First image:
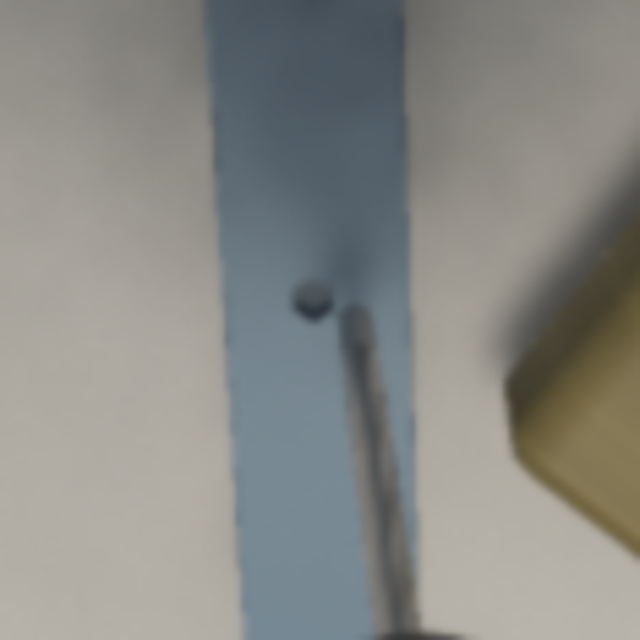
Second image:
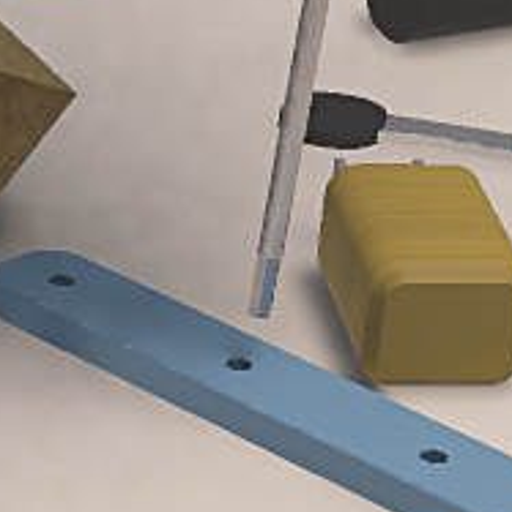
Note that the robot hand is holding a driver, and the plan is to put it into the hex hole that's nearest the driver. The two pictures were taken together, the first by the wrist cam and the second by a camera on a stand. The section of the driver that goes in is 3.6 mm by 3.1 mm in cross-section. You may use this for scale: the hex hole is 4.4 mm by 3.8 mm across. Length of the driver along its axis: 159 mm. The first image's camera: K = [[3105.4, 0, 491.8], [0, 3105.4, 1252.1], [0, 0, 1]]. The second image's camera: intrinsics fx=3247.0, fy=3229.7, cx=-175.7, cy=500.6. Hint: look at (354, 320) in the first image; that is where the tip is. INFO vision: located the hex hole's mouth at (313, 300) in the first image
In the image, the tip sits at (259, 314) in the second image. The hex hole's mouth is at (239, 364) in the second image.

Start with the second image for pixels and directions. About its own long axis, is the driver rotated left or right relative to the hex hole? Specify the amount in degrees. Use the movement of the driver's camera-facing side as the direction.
Unclear from this view: probably between 24° left and 9° right. I'd look again from closer, or from another side.
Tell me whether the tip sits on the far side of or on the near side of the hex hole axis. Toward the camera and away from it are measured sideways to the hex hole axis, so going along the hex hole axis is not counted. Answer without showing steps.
far side
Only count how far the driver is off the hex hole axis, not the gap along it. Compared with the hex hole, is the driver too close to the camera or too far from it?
Too far
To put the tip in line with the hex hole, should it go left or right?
left
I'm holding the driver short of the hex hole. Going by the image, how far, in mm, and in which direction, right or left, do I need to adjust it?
2 mm, left
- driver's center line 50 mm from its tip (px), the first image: (387, 558)
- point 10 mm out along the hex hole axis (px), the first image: (313, 335)
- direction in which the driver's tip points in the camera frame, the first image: [-0.09, -0.61, 0.79]
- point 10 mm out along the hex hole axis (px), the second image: (245, 303)
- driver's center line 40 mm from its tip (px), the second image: (305, 60)
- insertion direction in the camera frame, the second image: [-0.03, 0.87, 0.50]
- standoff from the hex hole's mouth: 7 mm
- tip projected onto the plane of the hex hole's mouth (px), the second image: (254, 356)
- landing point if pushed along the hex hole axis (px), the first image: (354, 296)
